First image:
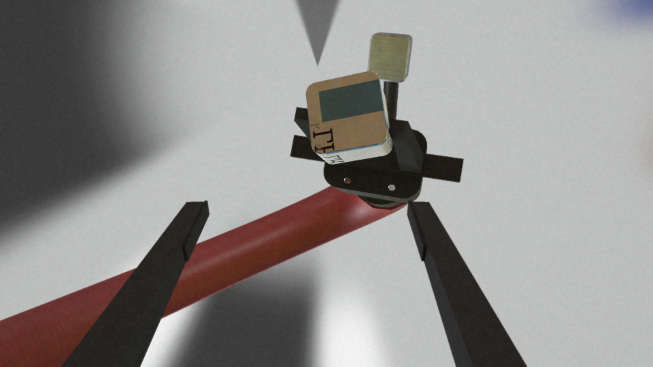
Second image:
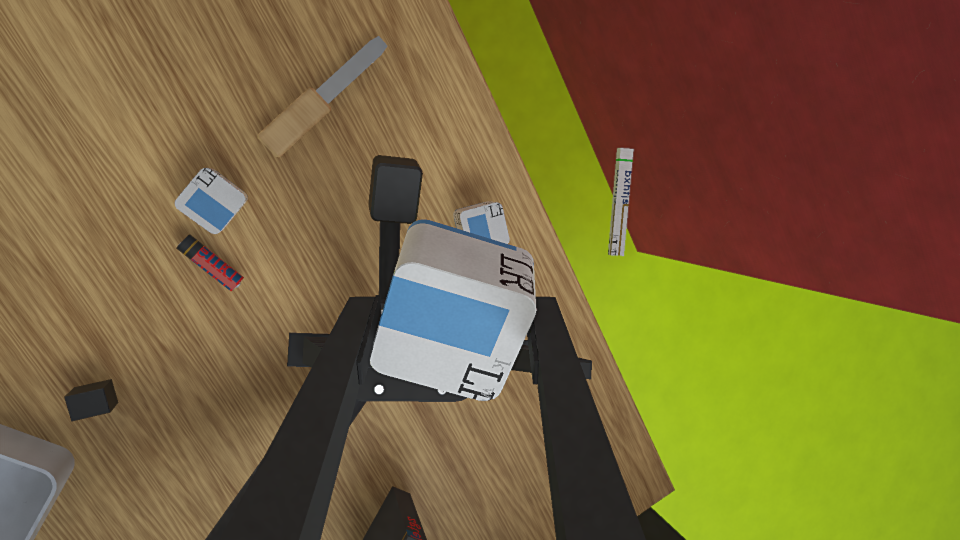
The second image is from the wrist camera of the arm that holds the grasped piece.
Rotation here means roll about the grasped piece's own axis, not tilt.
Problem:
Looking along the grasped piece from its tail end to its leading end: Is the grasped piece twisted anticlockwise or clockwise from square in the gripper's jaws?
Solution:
Clockwise

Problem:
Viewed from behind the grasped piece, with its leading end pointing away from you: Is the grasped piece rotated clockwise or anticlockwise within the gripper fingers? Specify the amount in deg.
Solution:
18° clockwise

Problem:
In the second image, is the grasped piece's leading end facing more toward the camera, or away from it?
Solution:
Away

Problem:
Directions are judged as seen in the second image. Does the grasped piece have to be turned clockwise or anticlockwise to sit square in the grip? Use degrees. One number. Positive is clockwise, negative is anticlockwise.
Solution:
-18
